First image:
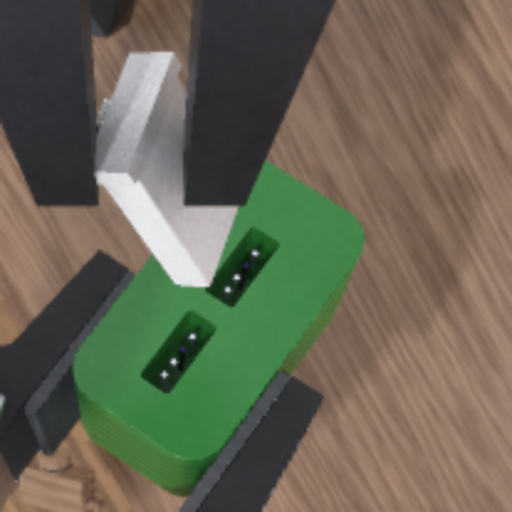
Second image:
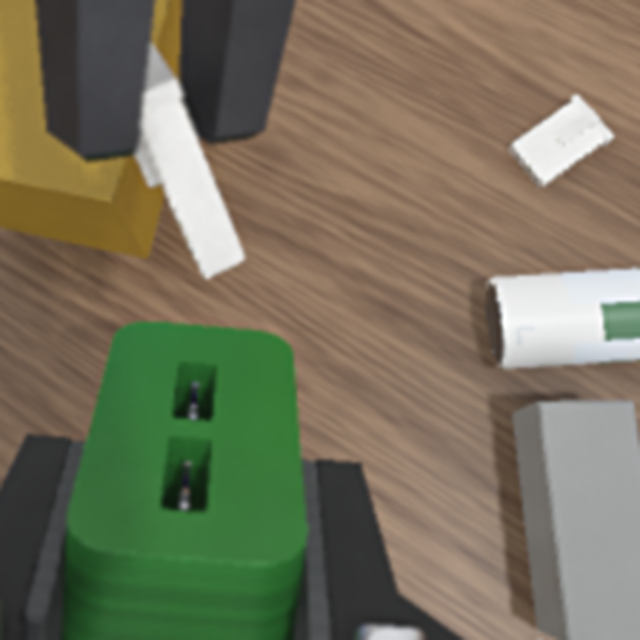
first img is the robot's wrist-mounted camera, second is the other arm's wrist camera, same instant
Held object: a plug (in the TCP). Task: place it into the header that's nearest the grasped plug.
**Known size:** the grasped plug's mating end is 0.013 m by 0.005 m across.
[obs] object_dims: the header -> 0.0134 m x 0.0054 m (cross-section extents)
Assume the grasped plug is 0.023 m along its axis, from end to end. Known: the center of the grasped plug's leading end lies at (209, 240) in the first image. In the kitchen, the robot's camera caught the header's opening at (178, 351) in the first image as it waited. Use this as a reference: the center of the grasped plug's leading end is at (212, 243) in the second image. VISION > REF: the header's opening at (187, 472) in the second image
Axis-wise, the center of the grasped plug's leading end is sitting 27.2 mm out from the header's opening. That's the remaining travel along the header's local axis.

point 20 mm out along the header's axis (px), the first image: (184, 289)
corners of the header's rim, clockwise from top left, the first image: (189, 308), (218, 327), (168, 395), (138, 375)
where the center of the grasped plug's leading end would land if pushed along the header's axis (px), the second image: (193, 451)
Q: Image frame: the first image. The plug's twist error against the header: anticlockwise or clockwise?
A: The twist error is anticlockwise.
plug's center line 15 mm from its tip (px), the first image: (160, 162)
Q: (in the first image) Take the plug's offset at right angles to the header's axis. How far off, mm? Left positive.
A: -2.4 mm
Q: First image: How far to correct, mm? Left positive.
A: 2.4 mm
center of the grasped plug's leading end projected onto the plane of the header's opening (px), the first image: (196, 333)
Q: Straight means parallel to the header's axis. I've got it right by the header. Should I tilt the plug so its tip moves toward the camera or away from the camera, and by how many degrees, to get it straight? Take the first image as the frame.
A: Tip away from the camera, 4°
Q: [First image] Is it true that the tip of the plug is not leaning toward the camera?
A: No
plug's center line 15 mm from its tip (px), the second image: (165, 132)
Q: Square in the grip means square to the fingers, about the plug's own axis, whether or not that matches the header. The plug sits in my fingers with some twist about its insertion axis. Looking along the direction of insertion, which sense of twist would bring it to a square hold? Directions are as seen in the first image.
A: Counterclockwise
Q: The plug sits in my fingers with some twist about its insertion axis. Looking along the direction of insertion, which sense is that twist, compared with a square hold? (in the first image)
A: Clockwise
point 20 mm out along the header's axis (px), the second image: (200, 317)
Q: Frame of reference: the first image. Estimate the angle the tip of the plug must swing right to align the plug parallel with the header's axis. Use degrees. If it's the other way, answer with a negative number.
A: -26
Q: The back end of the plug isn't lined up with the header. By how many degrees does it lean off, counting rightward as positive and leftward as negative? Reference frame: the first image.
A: -26°
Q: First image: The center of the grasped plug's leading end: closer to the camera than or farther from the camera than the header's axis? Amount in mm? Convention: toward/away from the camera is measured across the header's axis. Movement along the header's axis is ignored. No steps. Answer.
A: 3.2 mm farther
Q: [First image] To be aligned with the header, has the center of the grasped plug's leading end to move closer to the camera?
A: yes
